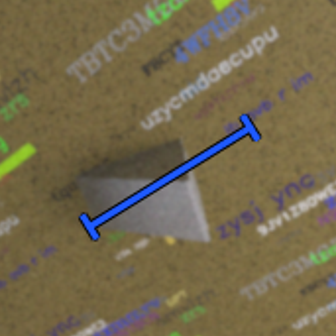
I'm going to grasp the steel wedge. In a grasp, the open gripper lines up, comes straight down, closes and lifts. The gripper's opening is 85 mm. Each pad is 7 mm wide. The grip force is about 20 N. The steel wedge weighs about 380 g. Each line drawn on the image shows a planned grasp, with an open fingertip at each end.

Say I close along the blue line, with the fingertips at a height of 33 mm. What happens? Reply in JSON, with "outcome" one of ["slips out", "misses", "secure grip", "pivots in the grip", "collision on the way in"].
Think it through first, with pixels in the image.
Open fingertips: [89, 226] and [250, 127]
Way in: clear.
The fingers overlap it by 17 mm from their tips.
Width at the pads: 22 mm
Once gripped, the pads press on it about 25° from head-on.
Weight: about 380 g
Center of mass: [154, 192], 19 mm horizontally from the middle of where it's gripped
That's more twist than the pads can resist.
Answer: {"outcome": "pivots in the grip"}
